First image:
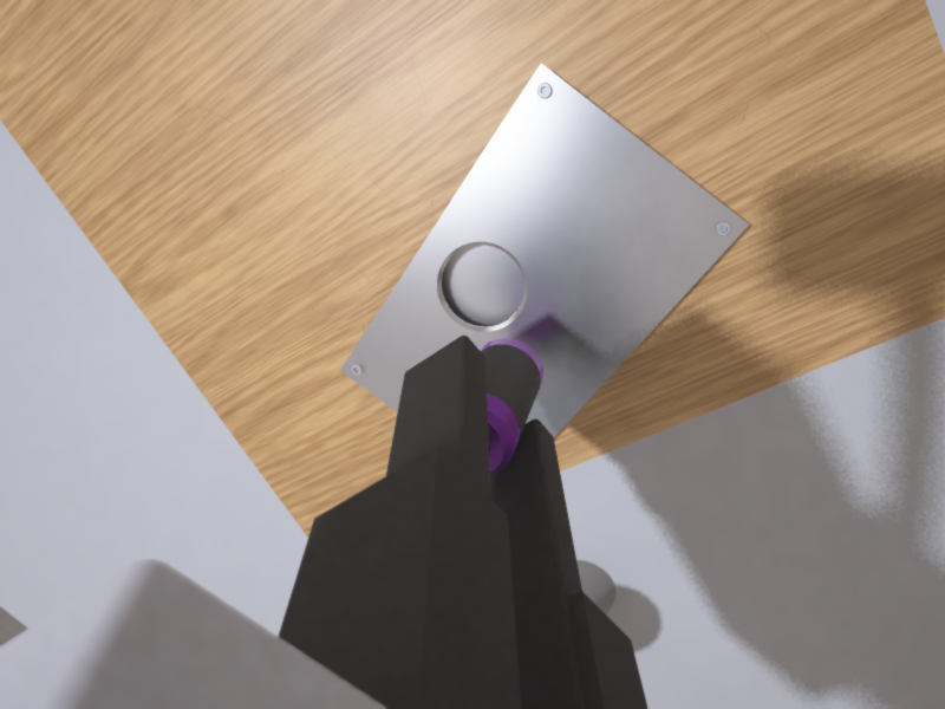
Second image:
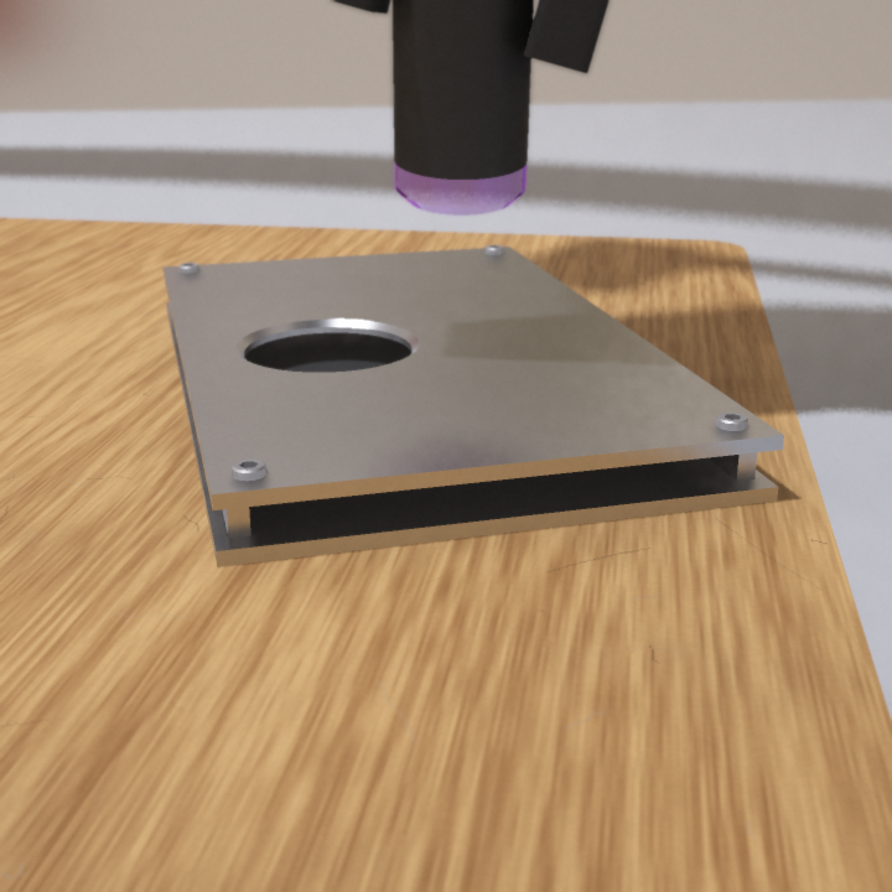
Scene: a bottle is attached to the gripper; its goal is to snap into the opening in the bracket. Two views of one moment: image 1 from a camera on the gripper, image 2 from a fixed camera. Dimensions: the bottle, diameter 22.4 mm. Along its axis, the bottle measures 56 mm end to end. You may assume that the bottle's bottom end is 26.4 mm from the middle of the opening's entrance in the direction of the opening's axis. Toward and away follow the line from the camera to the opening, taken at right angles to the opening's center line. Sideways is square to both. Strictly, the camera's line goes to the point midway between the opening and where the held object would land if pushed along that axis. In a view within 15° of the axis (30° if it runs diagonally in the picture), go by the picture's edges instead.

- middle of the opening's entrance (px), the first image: (481, 288)
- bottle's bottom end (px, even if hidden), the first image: (510, 367)
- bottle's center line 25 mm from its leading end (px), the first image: (489, 406)
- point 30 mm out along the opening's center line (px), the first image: (464, 311)
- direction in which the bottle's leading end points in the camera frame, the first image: [0.29, -0.43, 0.85]
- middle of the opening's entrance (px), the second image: (328, 344)
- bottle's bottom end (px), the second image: (460, 197)
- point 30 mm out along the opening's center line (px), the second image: (321, 175)
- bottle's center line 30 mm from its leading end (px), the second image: (462, 14)
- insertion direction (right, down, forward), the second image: [0.00, 0.93, 0.37]
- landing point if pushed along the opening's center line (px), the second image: (459, 345)
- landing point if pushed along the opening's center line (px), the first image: (519, 340)

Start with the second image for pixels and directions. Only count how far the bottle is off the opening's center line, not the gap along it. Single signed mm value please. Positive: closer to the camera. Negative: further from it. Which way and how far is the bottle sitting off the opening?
2.4

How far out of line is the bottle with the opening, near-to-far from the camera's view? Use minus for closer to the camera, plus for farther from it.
-2.4 mm

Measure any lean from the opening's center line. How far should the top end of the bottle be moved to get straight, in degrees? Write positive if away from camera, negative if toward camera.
+8.3°

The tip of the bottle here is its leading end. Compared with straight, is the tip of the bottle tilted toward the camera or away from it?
The tip is tilted 8.3° away from the camera.

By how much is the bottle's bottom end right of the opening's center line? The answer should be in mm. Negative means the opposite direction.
23.6
